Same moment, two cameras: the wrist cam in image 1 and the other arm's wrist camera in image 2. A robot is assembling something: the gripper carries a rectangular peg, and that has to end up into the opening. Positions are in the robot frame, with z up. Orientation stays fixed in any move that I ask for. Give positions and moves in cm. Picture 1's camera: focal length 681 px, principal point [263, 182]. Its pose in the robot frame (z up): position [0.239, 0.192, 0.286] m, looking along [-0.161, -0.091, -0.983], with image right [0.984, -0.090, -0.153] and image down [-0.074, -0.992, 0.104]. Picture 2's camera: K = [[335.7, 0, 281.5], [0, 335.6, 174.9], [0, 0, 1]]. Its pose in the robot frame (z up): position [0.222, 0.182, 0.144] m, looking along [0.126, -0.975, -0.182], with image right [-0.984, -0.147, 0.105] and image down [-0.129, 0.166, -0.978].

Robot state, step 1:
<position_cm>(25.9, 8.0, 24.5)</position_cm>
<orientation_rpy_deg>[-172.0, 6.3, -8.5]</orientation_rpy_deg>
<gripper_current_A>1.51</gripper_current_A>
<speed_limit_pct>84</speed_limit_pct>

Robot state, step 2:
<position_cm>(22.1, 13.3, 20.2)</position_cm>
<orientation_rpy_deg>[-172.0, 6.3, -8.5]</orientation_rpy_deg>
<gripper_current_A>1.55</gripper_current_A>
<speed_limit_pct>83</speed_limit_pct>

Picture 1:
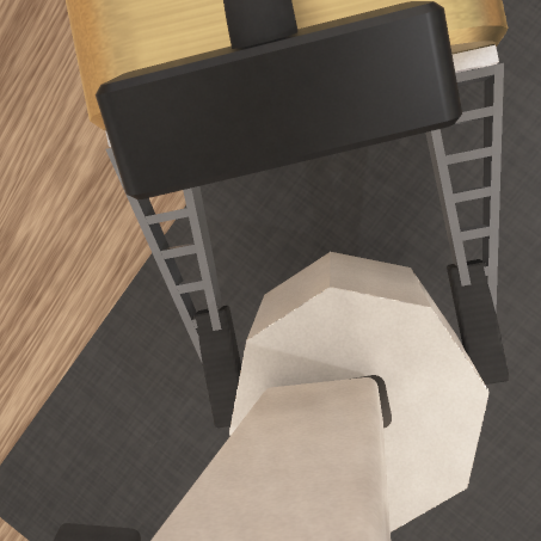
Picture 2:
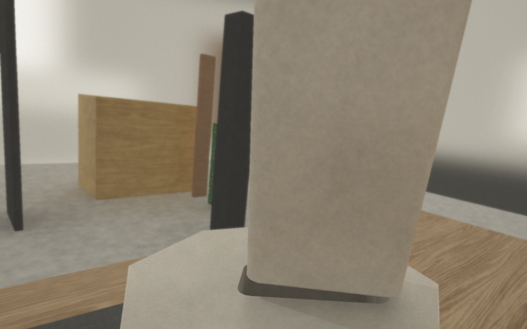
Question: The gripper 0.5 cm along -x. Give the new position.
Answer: (21.6, 13.3, 20.2)
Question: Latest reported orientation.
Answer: [-172.0, 6.3, -8.5]
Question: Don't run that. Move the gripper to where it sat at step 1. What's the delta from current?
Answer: (3.8, -5.3, 4.3)
